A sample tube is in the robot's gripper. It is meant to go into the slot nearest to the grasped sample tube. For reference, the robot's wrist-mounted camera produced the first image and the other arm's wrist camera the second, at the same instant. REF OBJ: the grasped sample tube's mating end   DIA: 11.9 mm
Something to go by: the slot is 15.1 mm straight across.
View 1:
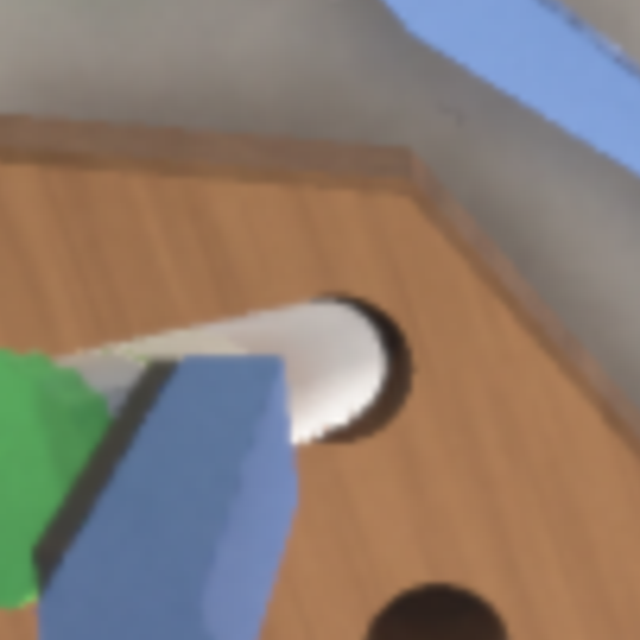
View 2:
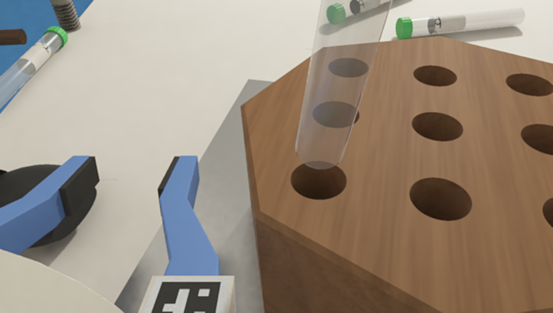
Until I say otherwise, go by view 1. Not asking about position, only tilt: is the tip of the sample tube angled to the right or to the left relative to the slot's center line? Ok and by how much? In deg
right, 10.6°

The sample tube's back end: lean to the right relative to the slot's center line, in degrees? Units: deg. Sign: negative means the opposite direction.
-10.6

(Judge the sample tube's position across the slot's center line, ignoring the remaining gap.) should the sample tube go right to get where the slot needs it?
yes

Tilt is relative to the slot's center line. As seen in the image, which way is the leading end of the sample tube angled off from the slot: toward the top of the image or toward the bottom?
bottom

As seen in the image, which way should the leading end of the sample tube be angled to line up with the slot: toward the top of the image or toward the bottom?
top

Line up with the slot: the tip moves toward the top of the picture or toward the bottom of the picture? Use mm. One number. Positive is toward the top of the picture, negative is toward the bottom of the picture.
-2.6

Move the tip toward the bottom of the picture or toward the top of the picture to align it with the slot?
down

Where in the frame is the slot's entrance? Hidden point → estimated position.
(336, 369)

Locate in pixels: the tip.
(322, 362)

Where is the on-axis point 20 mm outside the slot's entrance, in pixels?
(332, 403)

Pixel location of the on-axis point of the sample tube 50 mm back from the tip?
(176, 413)

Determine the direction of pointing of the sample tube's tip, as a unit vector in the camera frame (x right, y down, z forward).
[0.00, -0.08, 1.00]

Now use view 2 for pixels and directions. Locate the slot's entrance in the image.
(318, 179)

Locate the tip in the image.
(318, 152)

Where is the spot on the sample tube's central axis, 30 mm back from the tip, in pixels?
(343, 50)

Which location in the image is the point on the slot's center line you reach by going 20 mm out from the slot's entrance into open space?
(321, 118)

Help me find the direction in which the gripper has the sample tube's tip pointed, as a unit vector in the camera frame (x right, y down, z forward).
[-0.08, 0.64, 0.76]

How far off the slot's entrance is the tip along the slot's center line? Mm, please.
11.9 mm

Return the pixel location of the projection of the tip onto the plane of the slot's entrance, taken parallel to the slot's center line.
(317, 186)

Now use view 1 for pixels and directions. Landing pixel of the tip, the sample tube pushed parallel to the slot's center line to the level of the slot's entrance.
(325, 344)

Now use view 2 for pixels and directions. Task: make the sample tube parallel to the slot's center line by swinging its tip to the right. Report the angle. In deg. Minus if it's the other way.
7.6

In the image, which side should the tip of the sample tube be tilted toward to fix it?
Right
